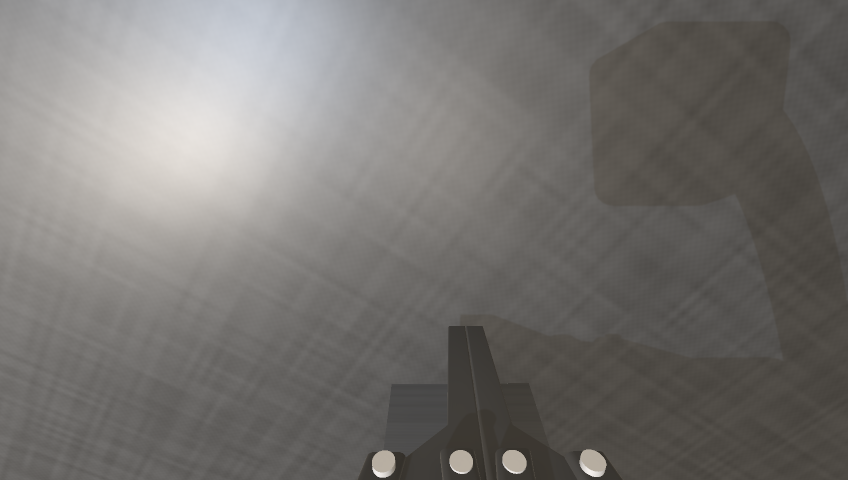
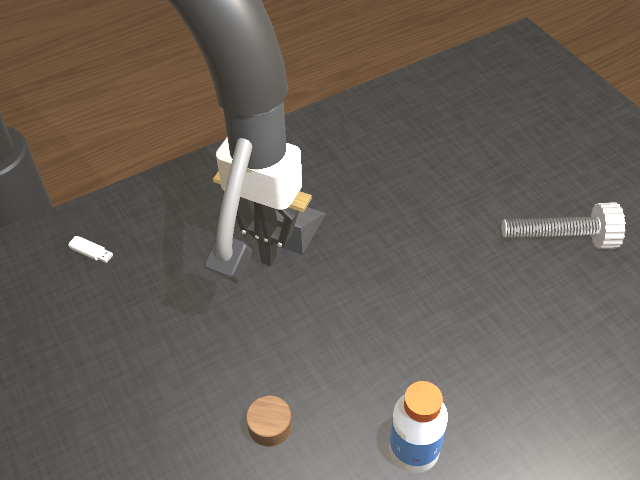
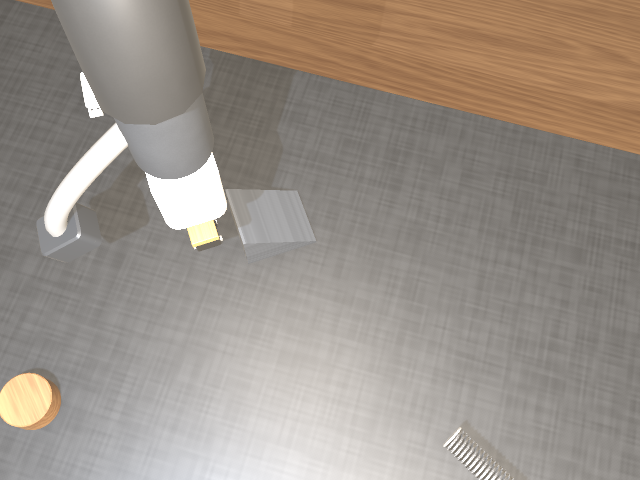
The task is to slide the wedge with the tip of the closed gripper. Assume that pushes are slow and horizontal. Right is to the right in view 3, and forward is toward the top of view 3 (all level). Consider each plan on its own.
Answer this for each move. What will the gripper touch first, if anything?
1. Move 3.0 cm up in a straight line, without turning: Nothing
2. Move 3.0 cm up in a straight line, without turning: Nothing
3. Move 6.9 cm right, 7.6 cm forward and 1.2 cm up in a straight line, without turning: The wedge
